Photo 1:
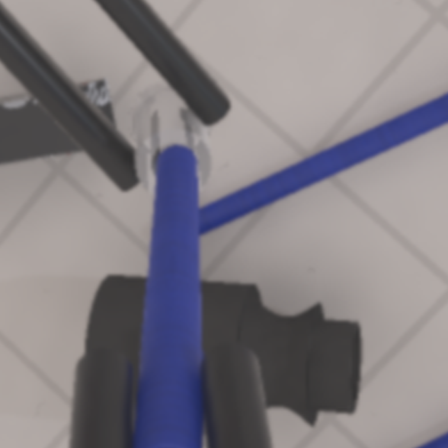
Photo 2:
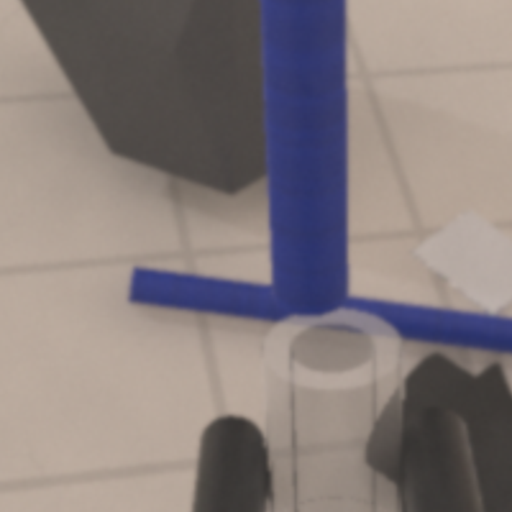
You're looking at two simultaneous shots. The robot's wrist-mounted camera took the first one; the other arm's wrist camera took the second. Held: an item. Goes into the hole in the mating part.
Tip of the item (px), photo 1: (177, 164)
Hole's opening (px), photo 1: (174, 164)
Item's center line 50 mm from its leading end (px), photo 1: (174, 258)
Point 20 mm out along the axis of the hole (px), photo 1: (177, 201)
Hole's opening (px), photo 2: (332, 347)
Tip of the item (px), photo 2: (310, 293)
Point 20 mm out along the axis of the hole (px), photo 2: (329, 178)
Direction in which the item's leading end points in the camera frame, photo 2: [0.03, 0.86, 0.51]
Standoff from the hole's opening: 8.0 mm
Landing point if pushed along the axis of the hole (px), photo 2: (312, 358)
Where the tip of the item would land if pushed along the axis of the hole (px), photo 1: (176, 150)
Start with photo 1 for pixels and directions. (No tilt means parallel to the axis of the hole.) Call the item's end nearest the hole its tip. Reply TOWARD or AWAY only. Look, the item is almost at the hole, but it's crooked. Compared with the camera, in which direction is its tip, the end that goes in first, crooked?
AWAY
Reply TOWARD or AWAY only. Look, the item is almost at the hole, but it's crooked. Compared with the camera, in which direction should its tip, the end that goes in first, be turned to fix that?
TOWARD
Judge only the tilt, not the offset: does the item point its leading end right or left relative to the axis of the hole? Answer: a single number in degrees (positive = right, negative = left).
+2.0
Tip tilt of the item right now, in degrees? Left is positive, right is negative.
-2.0°
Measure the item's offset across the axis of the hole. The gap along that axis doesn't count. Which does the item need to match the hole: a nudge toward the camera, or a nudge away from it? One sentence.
It needs a nudge away from the camera.
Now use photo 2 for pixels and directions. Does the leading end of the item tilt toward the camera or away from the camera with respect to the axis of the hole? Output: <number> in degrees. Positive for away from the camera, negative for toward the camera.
+3.5
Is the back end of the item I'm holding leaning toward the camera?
Yes.
